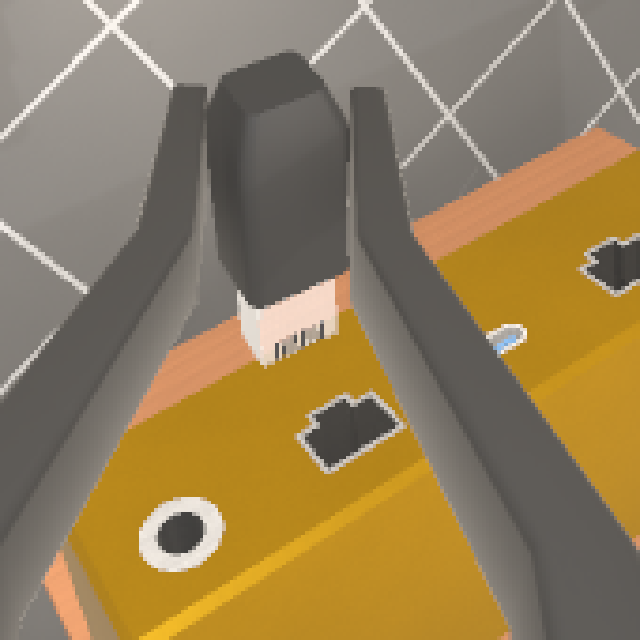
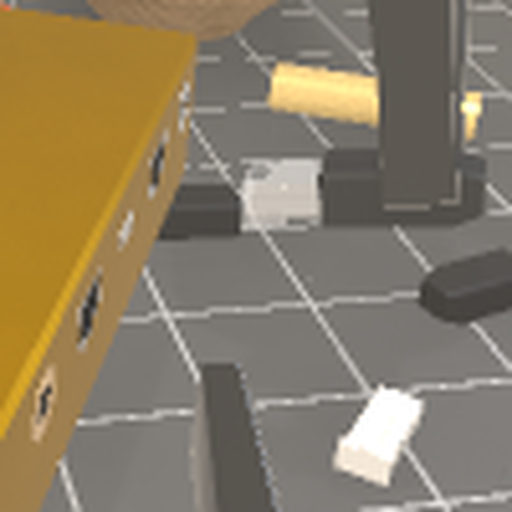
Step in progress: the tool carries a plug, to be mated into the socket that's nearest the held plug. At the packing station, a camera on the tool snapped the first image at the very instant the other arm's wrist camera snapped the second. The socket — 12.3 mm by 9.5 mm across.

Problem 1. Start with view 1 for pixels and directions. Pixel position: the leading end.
x=288, y=333
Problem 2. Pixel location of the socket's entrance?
x=350, y=431
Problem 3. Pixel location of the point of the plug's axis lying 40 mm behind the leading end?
x=275, y=119
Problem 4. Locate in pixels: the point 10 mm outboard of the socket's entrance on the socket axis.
x=342, y=380
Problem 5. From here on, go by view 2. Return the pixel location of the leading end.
x=248, y=187
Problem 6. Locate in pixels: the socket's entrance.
x=157, y=163
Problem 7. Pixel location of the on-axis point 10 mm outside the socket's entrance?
x=206, y=171
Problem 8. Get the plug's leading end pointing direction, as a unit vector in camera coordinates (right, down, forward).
[-0.95, -0.01, 0.31]
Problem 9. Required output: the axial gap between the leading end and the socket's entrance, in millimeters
18.3 mm
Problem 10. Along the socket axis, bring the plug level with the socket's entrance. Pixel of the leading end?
x=160, y=173
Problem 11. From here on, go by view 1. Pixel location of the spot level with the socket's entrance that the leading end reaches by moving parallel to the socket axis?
x=306, y=427
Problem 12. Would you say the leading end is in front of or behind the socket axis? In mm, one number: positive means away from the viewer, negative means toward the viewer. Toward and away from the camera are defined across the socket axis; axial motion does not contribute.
+2.2
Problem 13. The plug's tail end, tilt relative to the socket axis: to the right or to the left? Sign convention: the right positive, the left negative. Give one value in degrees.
+5
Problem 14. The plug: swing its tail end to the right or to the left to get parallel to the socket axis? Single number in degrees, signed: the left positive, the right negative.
+5
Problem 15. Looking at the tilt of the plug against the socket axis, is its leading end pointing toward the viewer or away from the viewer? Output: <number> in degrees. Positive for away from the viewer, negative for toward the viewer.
+10
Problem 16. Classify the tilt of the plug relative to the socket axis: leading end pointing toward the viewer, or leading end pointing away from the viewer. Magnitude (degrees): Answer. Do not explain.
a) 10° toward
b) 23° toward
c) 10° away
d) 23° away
c
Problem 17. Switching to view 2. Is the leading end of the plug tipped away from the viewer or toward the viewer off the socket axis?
away
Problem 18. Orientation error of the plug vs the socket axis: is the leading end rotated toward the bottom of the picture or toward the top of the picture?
down
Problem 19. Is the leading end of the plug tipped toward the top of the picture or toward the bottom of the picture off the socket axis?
down
